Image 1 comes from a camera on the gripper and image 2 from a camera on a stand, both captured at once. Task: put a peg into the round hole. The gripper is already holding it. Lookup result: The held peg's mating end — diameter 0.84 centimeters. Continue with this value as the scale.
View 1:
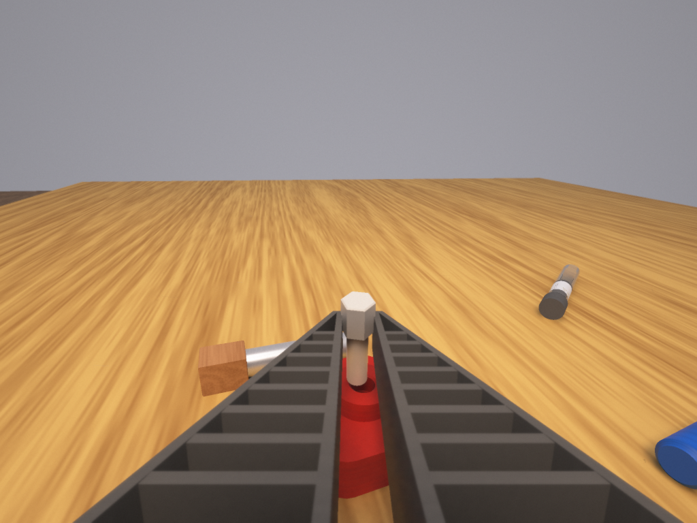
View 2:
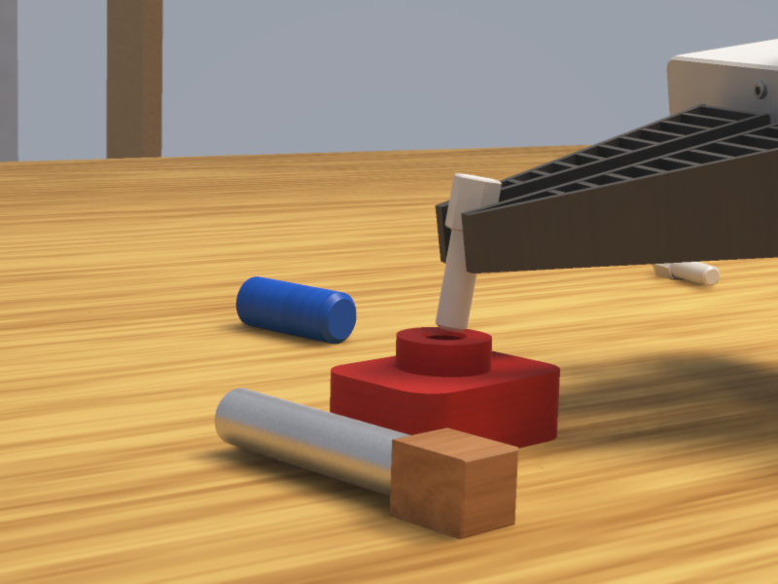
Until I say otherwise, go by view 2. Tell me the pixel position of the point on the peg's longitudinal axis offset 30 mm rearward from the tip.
(471, 214)
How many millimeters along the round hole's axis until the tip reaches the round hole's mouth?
2.2 mm
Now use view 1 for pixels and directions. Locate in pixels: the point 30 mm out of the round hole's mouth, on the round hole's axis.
(365, 319)
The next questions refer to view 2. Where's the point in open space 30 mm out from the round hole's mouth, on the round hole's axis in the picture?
(448, 220)
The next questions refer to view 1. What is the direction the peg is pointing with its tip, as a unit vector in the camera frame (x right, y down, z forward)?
[0.00, 0.87, 0.49]
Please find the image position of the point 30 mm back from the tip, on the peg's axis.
(357, 321)
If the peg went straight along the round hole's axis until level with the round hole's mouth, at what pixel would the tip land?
(356, 383)
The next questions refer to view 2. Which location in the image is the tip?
(450, 328)
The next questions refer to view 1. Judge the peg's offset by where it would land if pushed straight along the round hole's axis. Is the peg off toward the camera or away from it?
toward
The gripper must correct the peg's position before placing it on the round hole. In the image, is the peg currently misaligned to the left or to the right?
To the left
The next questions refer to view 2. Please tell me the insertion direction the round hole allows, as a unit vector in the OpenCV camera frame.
[-0.03, 0.99, 0.16]
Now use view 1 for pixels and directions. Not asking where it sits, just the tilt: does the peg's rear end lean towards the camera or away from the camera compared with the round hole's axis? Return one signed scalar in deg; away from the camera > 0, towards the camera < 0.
-9
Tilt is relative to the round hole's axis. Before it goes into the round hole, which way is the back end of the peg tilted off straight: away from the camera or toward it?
The back end is tilted 9° toward the camera.
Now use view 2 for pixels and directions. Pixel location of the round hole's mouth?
(444, 335)
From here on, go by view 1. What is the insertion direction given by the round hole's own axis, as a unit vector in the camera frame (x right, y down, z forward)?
[-0.02, 0.93, 0.36]
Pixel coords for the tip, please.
(356, 379)
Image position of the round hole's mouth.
(362, 382)
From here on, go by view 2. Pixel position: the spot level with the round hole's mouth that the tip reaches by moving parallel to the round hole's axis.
(450, 337)
